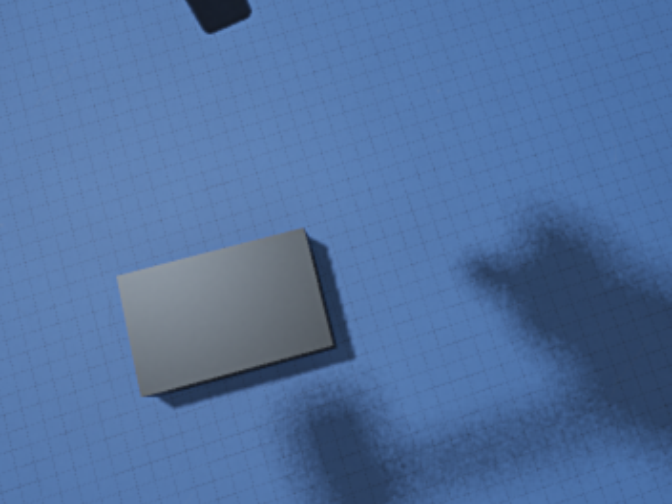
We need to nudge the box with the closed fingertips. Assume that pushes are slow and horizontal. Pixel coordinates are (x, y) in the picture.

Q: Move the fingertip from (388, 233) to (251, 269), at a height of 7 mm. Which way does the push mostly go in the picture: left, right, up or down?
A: left

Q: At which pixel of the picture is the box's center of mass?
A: (229, 313)

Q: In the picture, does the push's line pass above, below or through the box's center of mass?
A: Above it

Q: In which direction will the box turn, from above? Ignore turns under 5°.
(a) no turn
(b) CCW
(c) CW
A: b
